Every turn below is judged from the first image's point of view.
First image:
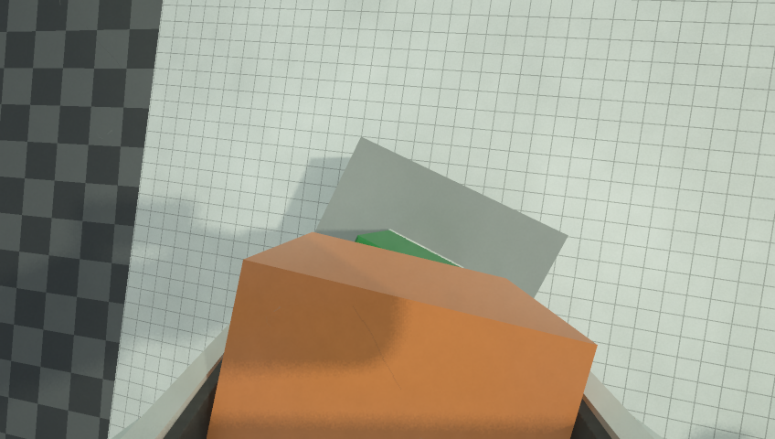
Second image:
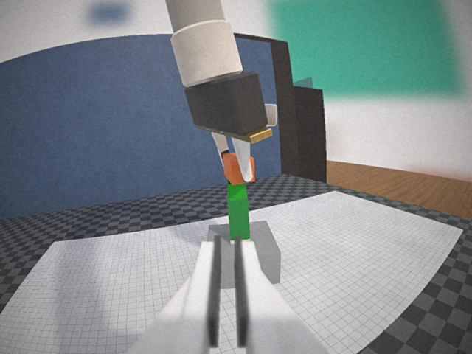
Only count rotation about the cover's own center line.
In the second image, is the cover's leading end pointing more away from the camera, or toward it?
away

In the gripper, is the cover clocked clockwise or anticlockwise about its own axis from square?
clockwise

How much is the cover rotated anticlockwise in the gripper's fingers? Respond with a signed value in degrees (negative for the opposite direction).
-13
